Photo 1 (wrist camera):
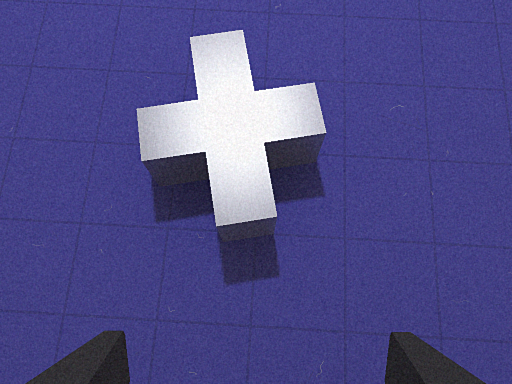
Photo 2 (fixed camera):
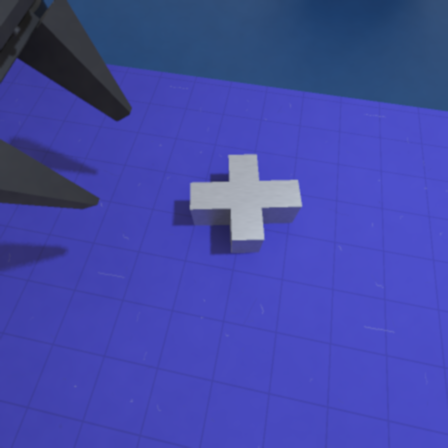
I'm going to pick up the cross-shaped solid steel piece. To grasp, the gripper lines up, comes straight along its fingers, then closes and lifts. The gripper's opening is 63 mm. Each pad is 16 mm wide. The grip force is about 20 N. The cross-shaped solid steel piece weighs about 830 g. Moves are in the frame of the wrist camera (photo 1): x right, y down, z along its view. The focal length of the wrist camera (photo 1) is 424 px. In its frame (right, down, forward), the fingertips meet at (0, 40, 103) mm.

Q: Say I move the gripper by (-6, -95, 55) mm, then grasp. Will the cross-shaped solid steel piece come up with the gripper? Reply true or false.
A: false

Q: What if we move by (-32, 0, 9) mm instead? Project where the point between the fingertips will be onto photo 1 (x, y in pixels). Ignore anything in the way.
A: (136, 343)

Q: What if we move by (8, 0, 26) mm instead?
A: (284, 323)
